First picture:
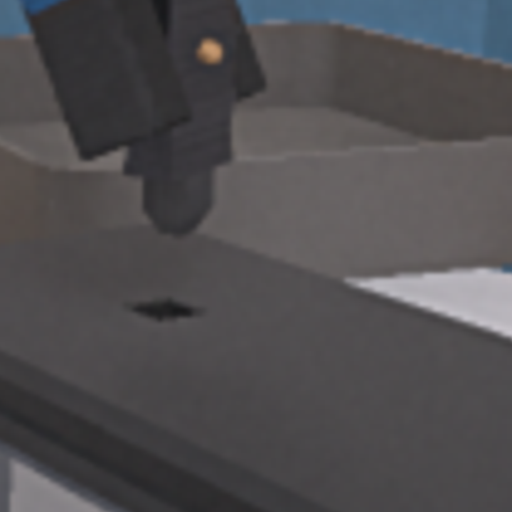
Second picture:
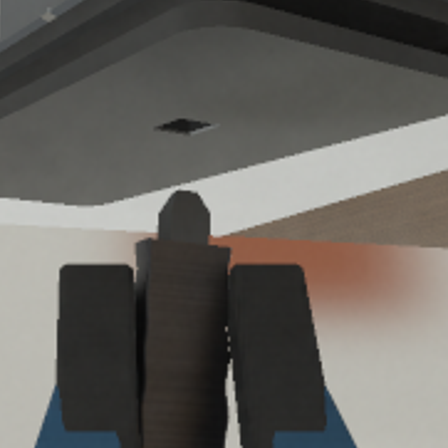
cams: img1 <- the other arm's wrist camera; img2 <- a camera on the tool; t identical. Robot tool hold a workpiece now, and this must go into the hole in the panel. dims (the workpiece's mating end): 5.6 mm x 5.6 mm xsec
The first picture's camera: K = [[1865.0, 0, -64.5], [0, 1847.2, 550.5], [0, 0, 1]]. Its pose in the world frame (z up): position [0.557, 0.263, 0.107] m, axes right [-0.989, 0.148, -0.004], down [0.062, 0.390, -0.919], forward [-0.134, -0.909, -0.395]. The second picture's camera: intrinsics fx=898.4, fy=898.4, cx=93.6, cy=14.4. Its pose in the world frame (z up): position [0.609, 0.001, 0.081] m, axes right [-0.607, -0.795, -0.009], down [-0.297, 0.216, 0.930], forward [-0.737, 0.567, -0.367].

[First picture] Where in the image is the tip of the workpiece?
(177, 231)
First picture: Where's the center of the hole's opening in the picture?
(165, 309)
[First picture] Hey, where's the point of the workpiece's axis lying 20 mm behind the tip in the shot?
(180, 48)
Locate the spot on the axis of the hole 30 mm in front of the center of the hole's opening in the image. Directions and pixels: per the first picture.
(178, 36)
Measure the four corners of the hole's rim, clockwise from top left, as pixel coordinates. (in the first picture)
(125, 306), (171, 299), (205, 312), (159, 320)
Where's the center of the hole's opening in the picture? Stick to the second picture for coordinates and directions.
(185, 127)
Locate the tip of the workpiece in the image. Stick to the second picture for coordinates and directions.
(184, 192)
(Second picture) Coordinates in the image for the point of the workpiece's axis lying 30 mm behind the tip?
(176, 428)
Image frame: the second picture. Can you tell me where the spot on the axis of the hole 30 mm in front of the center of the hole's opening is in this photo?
(192, 352)
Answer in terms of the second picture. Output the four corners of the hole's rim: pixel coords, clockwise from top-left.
(154, 128), (181, 119), (217, 125), (189, 134)
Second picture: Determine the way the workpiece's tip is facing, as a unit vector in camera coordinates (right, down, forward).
[0.07, -0.93, 0.37]
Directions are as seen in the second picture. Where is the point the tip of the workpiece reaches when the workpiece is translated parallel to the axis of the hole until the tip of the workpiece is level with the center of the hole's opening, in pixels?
(182, 129)
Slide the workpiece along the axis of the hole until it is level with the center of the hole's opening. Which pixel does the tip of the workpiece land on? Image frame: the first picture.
(173, 311)
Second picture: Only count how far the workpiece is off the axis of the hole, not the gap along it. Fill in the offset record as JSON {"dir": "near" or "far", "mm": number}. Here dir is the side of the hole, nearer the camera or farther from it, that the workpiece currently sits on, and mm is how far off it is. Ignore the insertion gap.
{"dir": "far", "mm": 1.1}
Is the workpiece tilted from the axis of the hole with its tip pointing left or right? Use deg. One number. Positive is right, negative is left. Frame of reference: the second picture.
4
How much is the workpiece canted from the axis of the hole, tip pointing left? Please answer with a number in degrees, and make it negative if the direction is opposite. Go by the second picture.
-4
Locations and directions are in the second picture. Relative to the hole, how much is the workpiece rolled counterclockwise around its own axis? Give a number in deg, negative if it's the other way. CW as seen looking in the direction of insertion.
17
